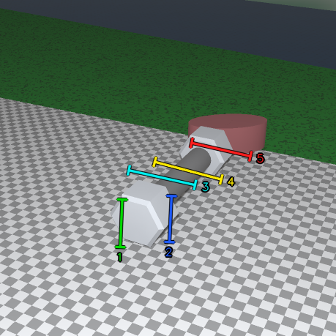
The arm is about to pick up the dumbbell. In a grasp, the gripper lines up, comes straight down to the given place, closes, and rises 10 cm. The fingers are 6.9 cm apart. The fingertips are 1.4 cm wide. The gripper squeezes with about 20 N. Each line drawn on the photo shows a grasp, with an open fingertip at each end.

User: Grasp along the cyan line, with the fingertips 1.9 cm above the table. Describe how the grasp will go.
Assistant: It's held firmly, and lifts cleanly.
